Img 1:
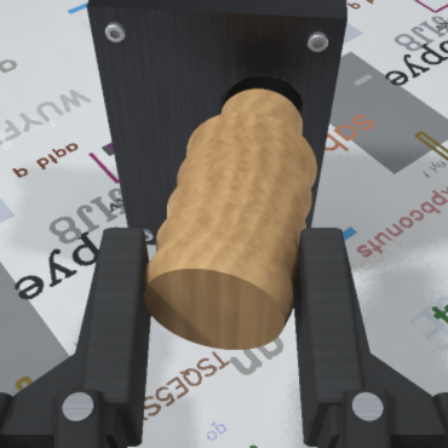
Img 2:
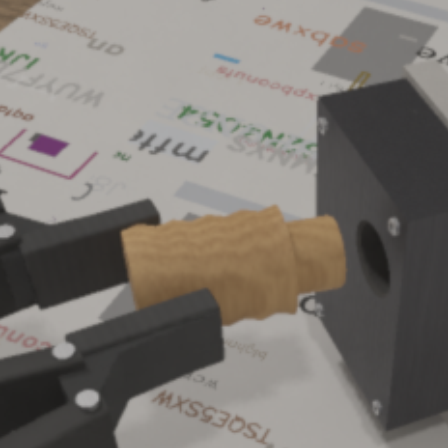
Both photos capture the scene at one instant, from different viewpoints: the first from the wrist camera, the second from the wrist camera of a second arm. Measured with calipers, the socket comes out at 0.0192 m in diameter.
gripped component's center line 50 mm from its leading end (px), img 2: (138,284)
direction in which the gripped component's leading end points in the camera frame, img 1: [0.20, -0.81, 0.56]
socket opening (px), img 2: (372,259)
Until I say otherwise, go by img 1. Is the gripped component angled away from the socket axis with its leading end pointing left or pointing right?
right
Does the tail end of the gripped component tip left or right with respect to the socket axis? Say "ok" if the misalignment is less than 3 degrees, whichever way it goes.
left
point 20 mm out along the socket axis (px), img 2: (302,278)
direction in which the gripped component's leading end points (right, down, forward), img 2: [0.94, -0.20, 0.26]
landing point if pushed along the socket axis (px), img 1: (264,90)
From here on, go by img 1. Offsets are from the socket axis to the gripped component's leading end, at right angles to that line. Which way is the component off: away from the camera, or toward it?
toward
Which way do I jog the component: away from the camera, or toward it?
away
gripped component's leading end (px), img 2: (336,251)
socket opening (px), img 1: (262,111)
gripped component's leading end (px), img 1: (261,121)
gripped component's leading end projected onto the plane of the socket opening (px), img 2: (374,241)
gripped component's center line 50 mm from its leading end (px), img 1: (215,305)
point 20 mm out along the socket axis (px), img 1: (258,171)
